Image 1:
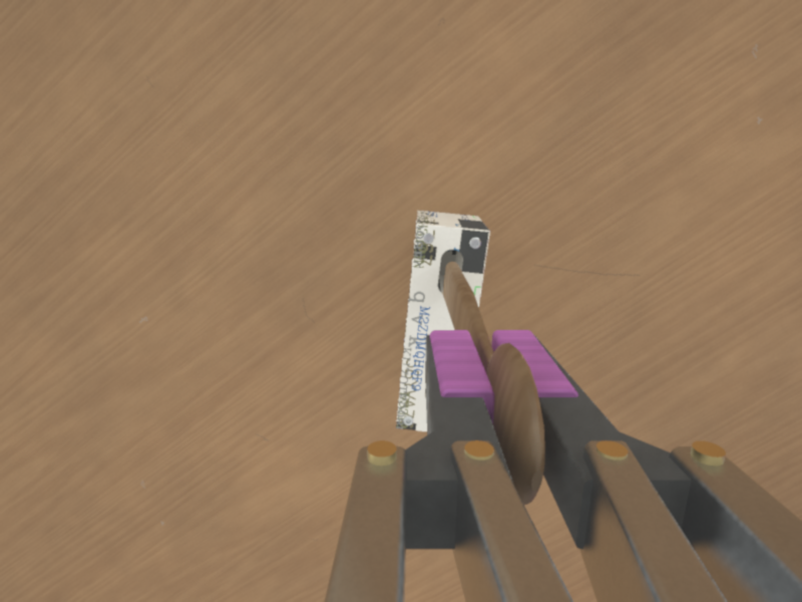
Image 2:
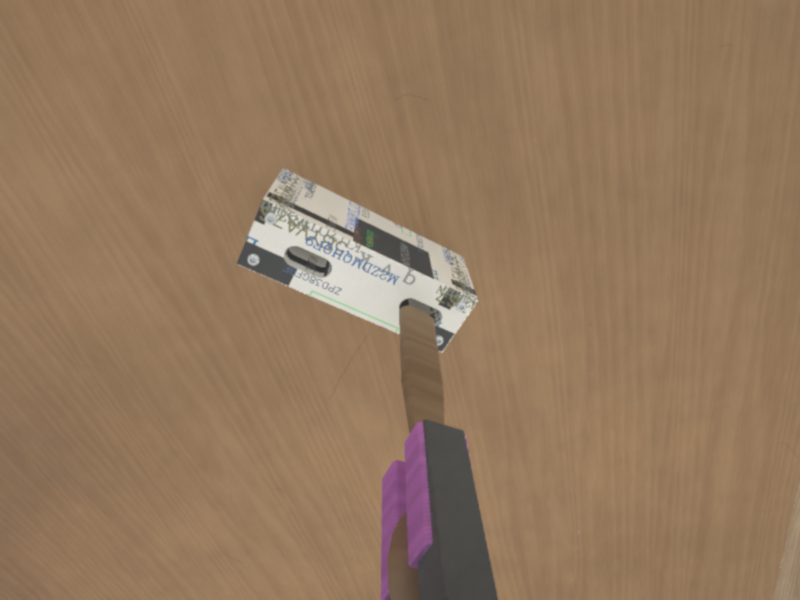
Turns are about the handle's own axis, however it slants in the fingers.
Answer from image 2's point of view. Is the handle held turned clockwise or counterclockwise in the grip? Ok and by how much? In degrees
Clockwise, 5°
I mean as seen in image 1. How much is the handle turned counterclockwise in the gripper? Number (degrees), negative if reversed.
-5
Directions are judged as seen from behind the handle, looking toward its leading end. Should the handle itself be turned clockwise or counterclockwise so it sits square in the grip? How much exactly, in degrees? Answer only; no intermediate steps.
Counterclockwise, 5°
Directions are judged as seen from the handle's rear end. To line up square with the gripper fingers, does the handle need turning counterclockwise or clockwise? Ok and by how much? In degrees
Counterclockwise, 5°
